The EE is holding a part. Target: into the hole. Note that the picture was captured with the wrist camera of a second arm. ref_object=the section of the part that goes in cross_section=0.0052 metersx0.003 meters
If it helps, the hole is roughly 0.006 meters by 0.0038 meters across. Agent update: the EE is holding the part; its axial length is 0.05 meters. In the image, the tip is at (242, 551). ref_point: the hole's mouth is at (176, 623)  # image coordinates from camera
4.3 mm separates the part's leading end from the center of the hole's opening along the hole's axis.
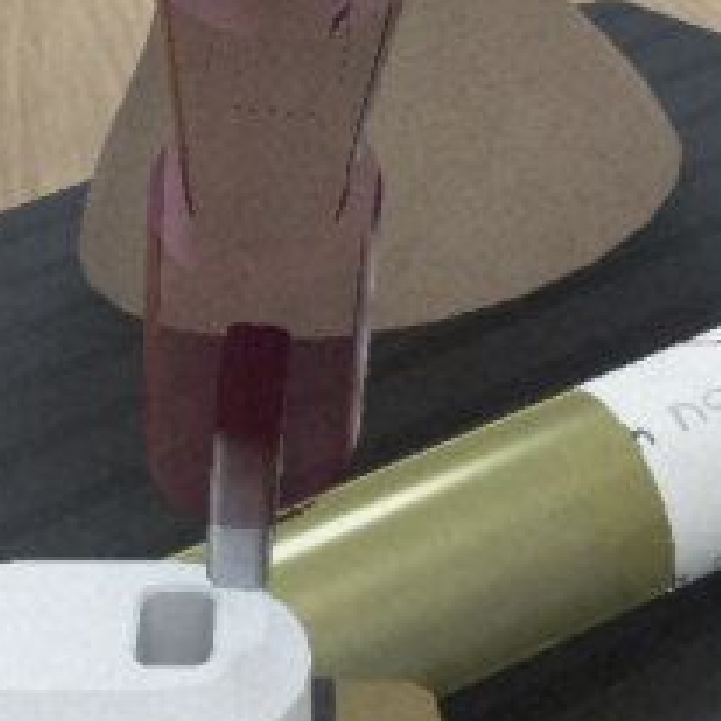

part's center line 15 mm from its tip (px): (258, 303)
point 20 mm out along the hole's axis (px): (167, 254)
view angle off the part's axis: 45 deg
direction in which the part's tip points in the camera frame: [-0.07, 0.89, 0.45]
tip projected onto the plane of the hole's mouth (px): (243, 627)
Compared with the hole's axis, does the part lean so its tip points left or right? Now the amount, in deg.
3 deg left
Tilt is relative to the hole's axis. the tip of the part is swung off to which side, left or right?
left
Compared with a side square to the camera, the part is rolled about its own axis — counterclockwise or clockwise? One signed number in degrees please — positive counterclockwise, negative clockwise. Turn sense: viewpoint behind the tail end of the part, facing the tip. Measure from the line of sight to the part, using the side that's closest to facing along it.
-3
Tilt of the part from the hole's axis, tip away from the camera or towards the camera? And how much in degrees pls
11 deg away
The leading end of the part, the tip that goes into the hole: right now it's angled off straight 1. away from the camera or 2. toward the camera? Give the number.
1
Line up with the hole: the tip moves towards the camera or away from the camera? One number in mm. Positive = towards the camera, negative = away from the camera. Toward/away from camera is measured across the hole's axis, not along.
-0.5
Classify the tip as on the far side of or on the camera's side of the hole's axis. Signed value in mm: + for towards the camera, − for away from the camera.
0.5
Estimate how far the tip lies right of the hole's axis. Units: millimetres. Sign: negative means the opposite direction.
3.3
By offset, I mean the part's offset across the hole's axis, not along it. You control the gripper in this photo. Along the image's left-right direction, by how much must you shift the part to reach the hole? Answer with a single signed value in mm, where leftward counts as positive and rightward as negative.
+3.3 mm
